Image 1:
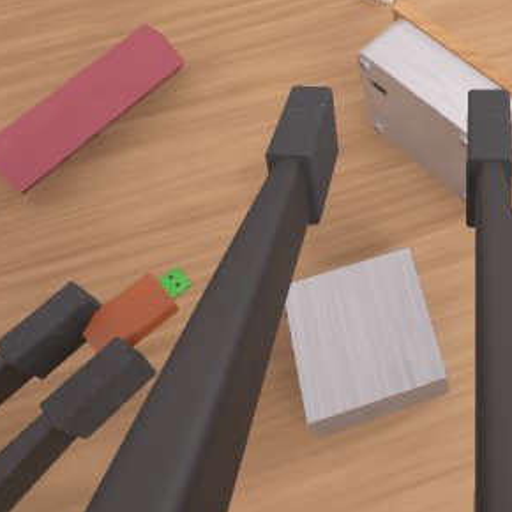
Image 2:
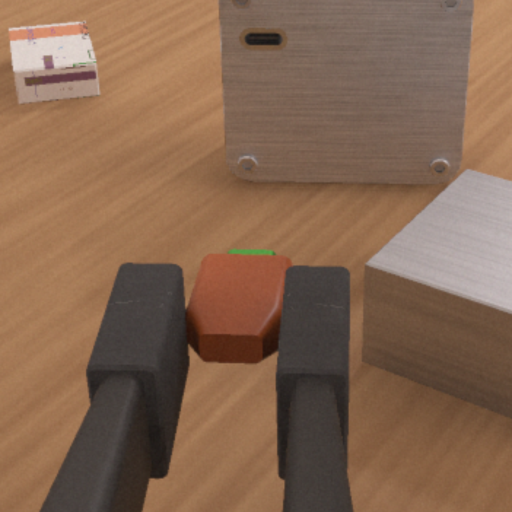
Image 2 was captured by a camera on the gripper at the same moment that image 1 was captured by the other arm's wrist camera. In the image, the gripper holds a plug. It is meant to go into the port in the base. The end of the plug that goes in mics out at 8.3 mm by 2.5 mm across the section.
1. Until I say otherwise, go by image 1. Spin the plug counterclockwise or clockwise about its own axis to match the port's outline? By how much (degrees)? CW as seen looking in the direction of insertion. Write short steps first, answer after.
Across its tip, its midline runs from (176, 266) to (192, 284)
Matched to the port, that would run from (176, 266) to (192, 284)
So it's rolled about 0°
Final answer: 0 degrees
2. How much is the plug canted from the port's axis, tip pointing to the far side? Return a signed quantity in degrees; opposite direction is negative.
6
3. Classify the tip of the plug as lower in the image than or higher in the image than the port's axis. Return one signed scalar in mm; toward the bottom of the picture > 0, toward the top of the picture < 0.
4.7
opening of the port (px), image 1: (378, 87)
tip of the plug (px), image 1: (184, 275)
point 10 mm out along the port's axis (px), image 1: (358, 104)
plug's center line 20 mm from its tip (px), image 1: (125, 320)
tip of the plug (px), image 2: (251, 255)
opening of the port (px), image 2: (263, 39)
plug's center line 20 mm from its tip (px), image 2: (238, 313)
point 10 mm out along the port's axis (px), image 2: (260, 56)
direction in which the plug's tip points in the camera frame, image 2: [0.04, -0.41, 0.91]
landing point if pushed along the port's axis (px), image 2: (281, 48)
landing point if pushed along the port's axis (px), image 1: (386, 96)
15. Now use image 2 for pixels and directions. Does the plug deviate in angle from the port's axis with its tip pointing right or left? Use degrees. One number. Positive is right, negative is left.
2
